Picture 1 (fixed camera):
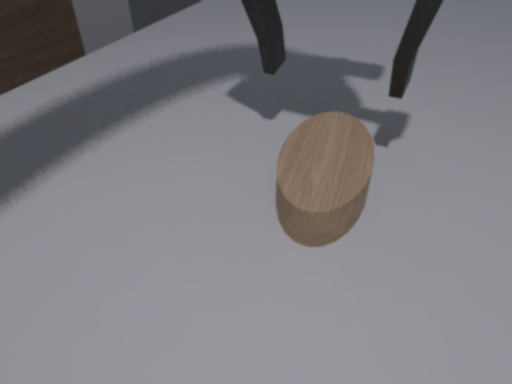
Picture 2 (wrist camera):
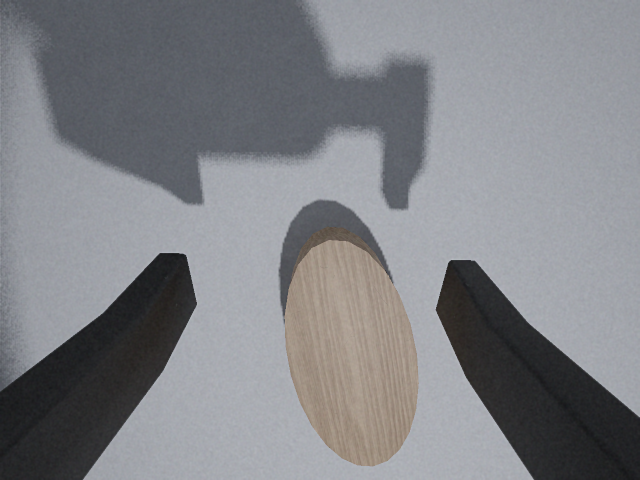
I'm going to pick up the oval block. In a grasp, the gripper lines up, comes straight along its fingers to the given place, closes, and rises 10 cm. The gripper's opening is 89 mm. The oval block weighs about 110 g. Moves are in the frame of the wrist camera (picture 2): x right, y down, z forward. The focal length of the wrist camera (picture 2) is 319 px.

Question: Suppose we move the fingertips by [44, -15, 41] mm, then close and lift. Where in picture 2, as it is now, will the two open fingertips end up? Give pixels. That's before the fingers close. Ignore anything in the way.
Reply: [317, 238] and [500, 243]

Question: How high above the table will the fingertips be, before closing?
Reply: 16 mm

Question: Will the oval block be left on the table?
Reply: Yes.
